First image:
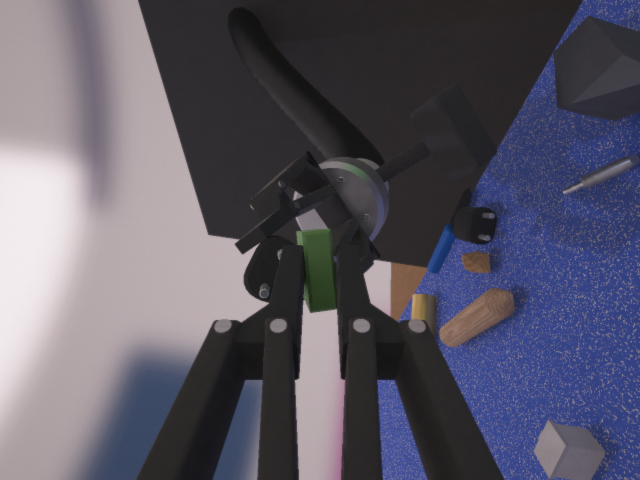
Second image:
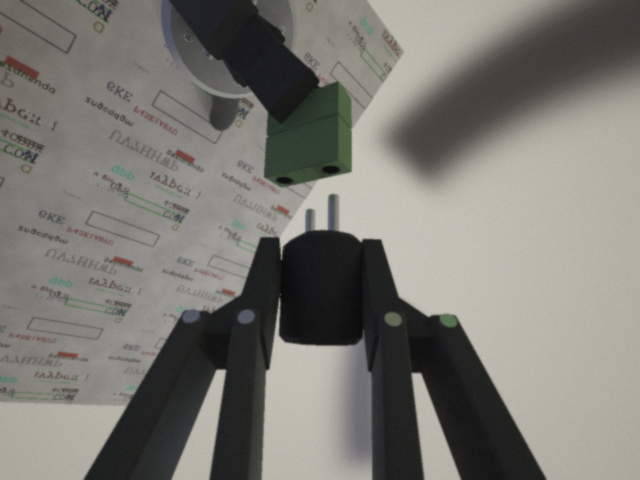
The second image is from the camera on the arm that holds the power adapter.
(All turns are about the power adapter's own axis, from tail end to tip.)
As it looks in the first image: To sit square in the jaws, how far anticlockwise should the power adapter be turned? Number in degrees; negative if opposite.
-28.3

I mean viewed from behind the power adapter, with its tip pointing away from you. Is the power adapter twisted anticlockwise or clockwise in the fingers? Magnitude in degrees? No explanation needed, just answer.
28.3° clockwise

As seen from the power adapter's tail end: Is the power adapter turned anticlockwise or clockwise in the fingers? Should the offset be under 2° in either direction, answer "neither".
clockwise

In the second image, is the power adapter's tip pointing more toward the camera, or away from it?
away

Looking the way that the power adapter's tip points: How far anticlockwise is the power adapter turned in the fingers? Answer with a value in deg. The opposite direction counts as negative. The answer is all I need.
-28.3
